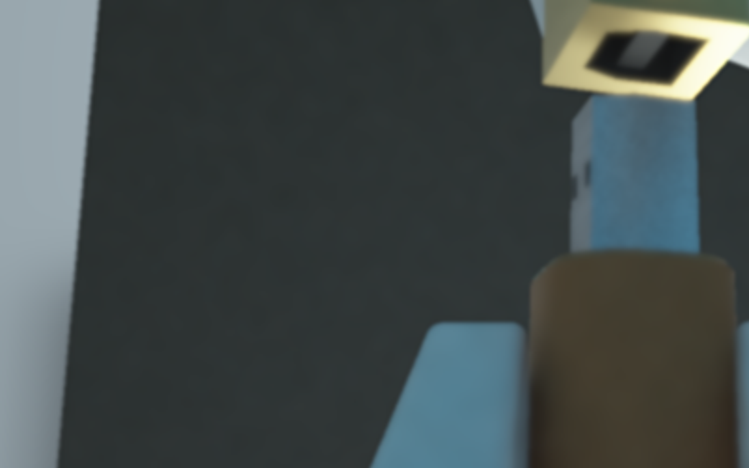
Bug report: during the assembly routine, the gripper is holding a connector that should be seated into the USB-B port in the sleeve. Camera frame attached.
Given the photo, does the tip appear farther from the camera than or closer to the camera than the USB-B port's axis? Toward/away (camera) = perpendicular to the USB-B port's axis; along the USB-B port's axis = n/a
farther
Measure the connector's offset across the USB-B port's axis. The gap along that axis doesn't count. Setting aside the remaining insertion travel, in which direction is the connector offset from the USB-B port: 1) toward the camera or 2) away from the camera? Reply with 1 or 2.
2
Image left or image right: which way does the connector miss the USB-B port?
Image left
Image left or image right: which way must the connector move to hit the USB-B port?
Image right
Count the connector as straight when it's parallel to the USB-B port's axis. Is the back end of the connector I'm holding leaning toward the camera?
No.
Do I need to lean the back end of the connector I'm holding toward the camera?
Yes.
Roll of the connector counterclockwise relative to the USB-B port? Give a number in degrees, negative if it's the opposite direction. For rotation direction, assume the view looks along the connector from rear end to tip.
2
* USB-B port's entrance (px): (643, 57)
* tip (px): (630, 110)
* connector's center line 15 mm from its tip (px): (630, 313)
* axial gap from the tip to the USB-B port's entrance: 3.7 mm
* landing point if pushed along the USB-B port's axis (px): (629, 66)
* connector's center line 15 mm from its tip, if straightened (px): (634, 309)
